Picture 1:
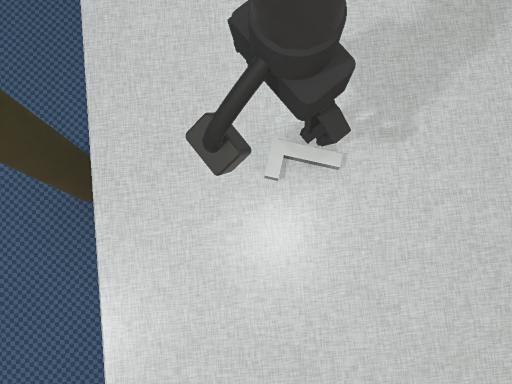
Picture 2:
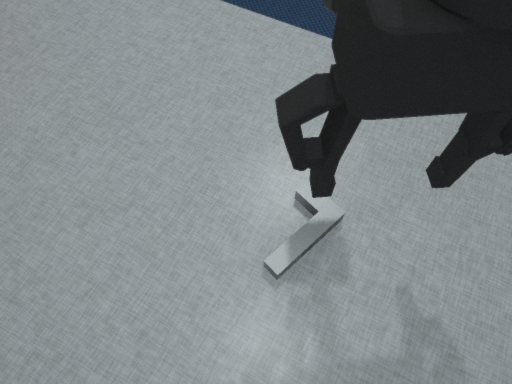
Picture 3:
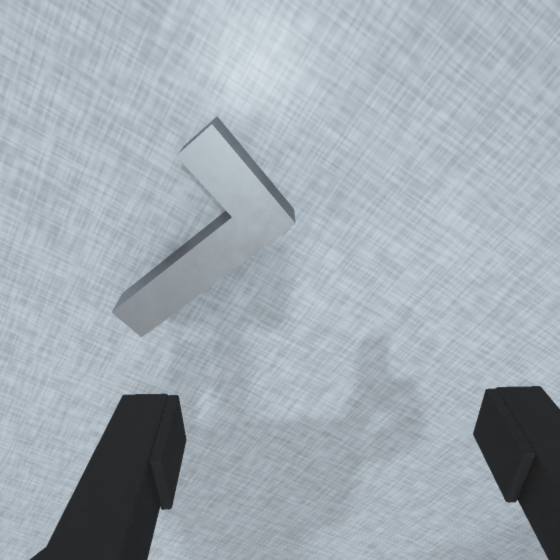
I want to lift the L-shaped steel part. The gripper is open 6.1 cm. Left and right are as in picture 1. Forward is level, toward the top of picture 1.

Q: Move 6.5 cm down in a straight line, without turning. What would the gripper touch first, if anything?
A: Nothing
